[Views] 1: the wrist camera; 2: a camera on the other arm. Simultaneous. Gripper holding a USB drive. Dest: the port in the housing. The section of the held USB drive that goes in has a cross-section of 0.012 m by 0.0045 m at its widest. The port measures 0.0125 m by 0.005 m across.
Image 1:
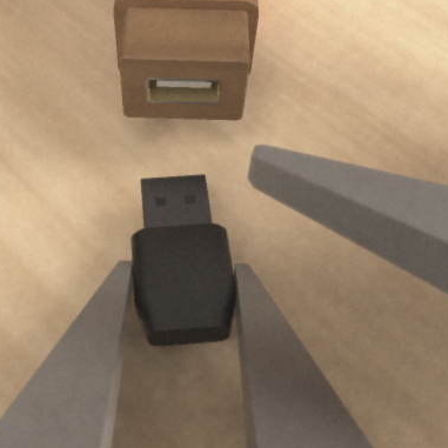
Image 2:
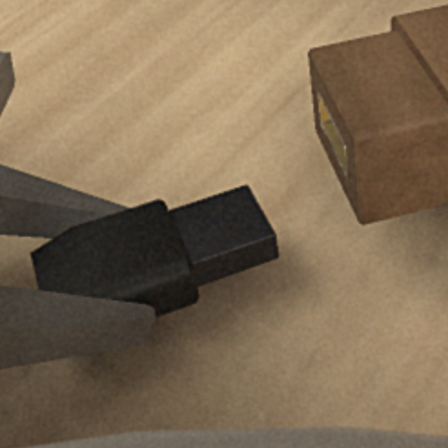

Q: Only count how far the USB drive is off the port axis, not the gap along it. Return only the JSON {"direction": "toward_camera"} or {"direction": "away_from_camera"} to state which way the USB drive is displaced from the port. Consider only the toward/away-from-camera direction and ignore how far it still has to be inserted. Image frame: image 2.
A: {"direction": "away_from_camera"}
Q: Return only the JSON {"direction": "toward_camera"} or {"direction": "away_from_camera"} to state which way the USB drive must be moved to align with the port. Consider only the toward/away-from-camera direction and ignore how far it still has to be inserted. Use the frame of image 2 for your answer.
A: {"direction": "toward_camera"}
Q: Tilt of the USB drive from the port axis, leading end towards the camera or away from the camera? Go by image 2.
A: Away
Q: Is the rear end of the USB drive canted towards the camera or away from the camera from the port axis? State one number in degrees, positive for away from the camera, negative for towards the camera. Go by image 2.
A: -5
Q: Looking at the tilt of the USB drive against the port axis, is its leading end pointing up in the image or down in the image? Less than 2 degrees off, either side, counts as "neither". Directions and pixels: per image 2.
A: Up
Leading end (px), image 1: (172, 182)
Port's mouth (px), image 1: (183, 91)
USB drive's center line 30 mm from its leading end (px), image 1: (188, 331)
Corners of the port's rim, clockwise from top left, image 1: (148, 79), (219, 81), (217, 102), (148, 100)
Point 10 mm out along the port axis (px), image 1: (182, 133)
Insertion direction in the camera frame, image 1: [0.03, -0.84, 0.55]
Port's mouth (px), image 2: (332, 134)
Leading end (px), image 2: (263, 219)
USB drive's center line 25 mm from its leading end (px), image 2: (86, 280)
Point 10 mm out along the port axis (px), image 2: (260, 151)
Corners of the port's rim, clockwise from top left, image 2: (318, 94), (345, 146), (347, 177), (321, 123)
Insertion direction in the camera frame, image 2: [0.96, -0.20, 0.21]
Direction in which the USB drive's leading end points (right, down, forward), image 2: [0.92, -0.26, 0.30]
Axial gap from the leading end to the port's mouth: 11 mm
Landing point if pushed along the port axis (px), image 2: (336, 201)
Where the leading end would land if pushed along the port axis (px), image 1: (174, 140)
